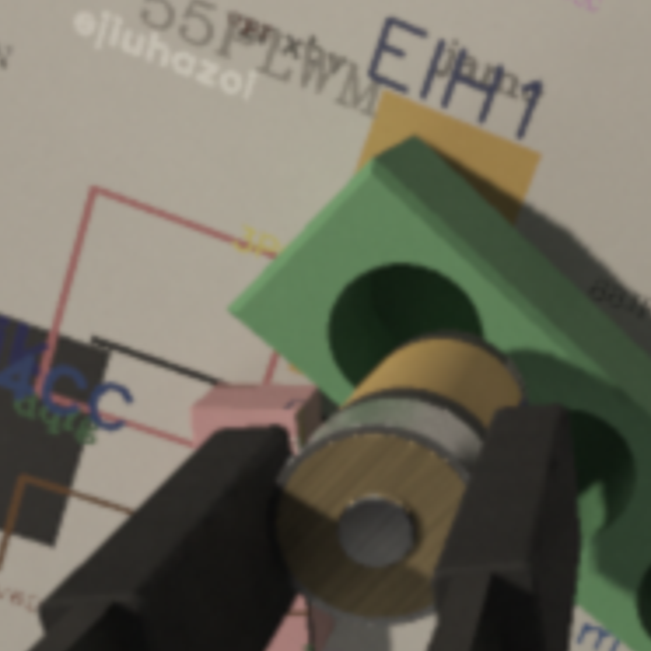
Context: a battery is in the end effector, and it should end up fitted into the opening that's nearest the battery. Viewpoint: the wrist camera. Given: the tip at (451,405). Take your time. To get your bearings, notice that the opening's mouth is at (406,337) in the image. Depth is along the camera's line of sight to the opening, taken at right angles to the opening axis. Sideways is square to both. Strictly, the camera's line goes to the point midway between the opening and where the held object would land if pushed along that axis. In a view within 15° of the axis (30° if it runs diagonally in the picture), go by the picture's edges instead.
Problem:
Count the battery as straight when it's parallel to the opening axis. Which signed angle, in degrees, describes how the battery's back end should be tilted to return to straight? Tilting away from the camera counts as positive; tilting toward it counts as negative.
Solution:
+4°

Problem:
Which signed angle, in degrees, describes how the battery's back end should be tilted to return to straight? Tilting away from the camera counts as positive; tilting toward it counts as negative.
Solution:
+4°

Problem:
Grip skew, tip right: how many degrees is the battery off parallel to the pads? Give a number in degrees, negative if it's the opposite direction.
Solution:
-2

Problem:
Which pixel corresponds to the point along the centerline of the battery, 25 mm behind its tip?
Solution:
(420,456)

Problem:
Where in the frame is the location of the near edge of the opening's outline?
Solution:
(442,273)

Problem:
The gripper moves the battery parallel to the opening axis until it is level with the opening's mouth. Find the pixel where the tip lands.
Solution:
(463,378)

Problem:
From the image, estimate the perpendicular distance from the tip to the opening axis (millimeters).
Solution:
12 mm
